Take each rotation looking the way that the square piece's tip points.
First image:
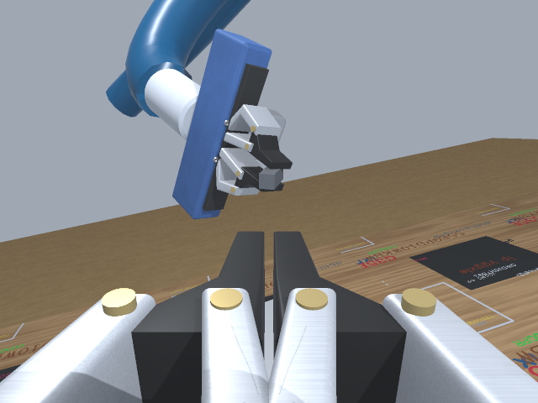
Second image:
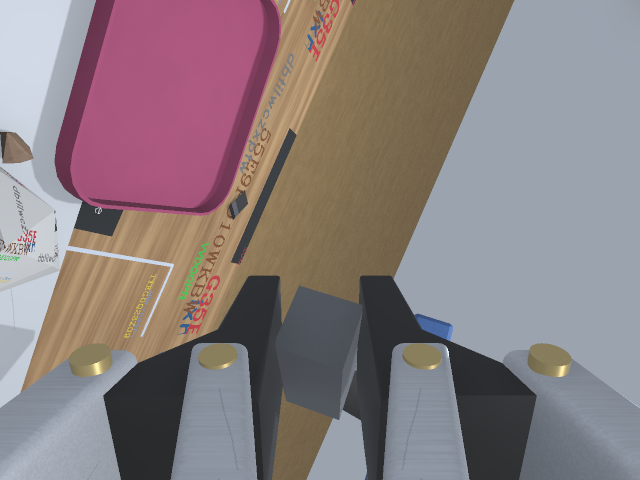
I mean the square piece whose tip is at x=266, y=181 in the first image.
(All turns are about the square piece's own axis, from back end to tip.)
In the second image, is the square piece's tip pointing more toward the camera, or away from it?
Away
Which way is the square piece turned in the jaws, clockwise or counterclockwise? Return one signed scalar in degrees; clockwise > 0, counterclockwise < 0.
20
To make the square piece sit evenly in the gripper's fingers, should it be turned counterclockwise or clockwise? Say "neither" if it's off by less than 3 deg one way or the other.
Counterclockwise
